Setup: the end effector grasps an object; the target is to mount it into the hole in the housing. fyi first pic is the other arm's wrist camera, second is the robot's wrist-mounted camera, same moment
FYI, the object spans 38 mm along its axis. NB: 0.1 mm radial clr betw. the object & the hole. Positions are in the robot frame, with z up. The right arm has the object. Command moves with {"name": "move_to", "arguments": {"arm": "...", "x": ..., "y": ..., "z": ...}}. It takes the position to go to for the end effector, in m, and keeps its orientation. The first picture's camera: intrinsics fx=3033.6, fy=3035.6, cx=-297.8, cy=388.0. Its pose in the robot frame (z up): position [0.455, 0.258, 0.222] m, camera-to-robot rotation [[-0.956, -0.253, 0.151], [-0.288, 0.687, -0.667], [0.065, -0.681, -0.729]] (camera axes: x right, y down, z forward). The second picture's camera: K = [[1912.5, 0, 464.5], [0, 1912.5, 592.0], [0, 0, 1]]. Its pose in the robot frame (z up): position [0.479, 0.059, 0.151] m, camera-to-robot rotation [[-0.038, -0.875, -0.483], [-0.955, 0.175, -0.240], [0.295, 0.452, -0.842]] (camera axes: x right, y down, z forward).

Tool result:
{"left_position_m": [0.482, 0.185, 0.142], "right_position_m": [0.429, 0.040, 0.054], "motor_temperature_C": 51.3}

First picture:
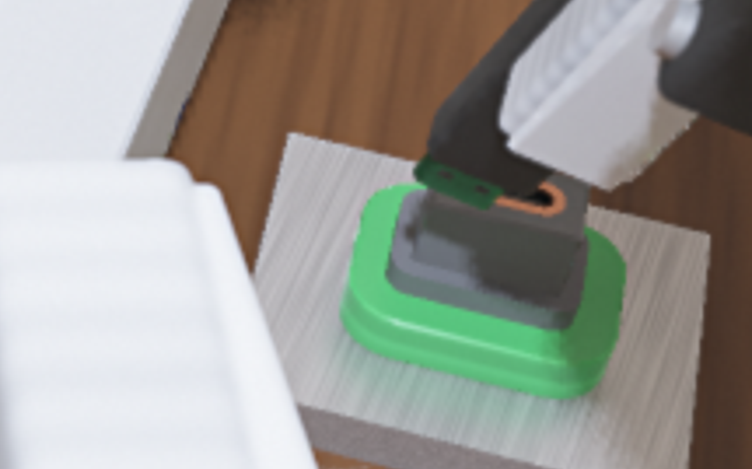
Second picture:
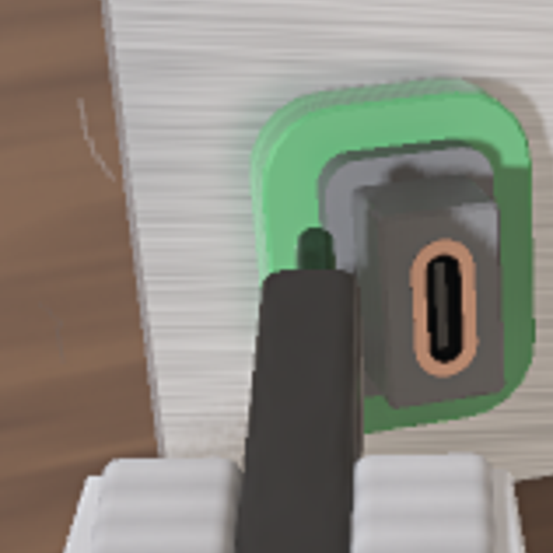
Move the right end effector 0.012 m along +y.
{"name": "move_to", "arguments": {"arm": "right", "x": 0.429, "y": 0.052, "z": 0.054}}
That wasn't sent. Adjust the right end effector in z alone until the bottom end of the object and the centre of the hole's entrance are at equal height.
{"name": "move_to", "arguments": {"arm": "right", "x": 0.429, "y": 0.040, "z": 0.046}}
